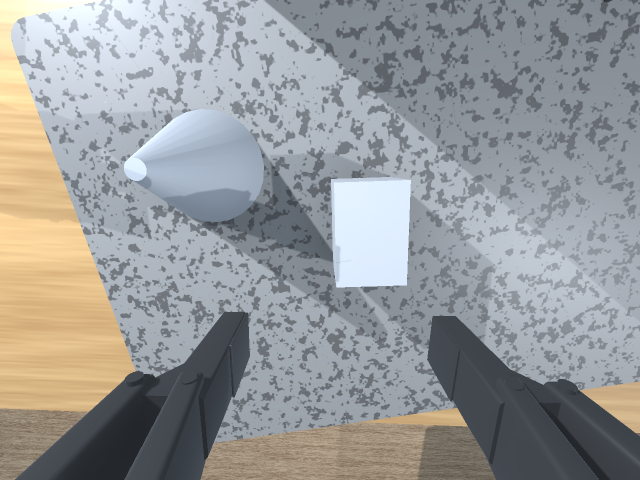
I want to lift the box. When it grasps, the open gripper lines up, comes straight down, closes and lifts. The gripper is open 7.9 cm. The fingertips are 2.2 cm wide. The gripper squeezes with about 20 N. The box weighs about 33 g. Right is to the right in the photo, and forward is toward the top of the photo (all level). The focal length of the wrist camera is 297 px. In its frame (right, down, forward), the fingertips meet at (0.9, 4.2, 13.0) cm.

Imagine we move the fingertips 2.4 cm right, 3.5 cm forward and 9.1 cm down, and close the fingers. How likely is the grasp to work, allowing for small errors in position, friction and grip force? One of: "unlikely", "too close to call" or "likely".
likely

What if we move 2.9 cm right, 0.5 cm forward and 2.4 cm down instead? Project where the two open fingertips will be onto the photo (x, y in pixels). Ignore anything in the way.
(317, 299) and (471, 302)

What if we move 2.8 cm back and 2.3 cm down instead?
(262, 358) and (409, 361)

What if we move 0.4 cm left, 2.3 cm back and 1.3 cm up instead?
(233, 401) and (425, 405)
